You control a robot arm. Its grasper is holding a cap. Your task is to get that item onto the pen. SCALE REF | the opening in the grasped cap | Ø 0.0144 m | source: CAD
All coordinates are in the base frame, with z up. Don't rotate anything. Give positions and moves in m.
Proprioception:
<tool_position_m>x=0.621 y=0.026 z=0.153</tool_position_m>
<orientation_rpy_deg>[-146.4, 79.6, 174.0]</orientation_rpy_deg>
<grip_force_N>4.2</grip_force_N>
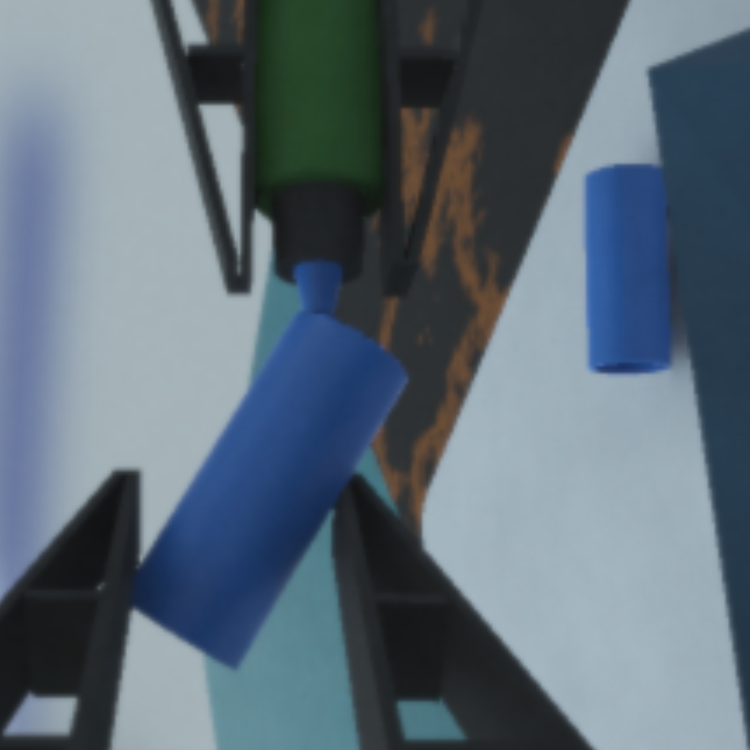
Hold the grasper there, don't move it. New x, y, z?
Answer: x=0.621 y=0.026 z=0.153
